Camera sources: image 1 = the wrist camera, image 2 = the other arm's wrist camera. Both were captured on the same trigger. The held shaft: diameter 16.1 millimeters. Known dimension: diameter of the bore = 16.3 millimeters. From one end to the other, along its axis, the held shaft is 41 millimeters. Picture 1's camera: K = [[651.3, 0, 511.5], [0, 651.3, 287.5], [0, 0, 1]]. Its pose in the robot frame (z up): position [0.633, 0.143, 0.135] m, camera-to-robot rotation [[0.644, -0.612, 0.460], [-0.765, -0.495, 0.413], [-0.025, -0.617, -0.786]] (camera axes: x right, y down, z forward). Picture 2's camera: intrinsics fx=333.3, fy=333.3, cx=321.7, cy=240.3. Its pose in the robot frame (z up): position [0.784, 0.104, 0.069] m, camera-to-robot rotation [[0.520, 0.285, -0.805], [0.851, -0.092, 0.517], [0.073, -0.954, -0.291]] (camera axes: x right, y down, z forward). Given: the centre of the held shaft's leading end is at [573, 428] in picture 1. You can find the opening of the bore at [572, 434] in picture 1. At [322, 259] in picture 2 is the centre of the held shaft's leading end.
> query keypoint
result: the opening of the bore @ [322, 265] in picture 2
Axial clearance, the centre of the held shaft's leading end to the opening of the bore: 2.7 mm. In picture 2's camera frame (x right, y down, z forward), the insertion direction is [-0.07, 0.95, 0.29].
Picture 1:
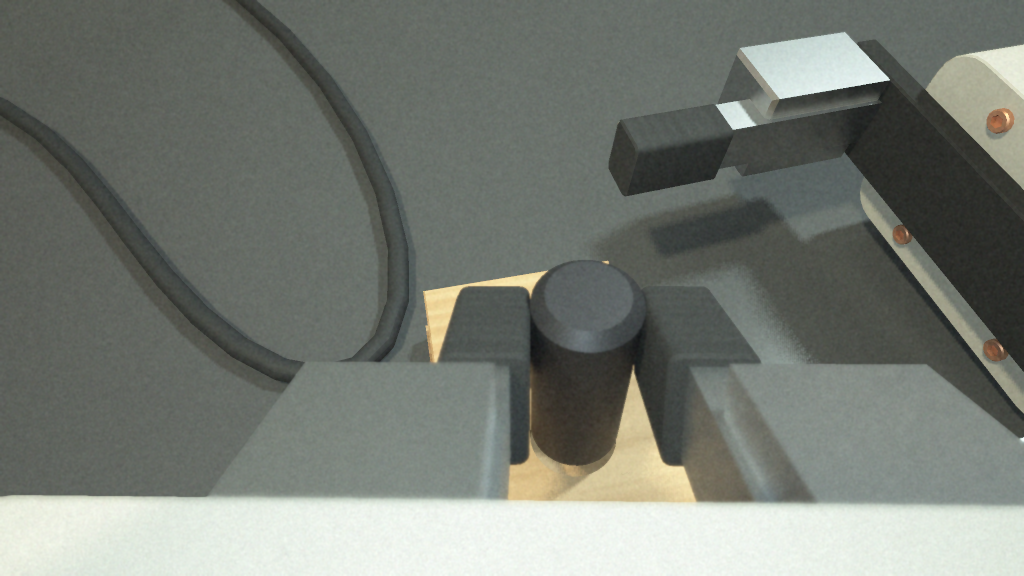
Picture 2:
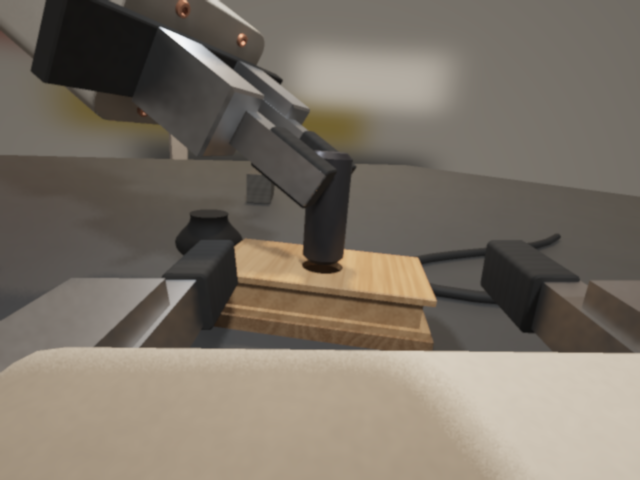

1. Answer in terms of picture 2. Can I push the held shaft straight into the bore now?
Yes. It's lined up and straight, so slide it straight in.
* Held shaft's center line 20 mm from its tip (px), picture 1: [579, 373]
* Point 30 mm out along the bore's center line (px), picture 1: [582, 348]
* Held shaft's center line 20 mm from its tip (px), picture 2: [326, 209]
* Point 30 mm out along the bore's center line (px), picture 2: [328, 190]
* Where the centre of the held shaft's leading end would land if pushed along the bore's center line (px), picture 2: [322, 265]
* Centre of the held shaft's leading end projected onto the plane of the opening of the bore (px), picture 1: [572, 435]
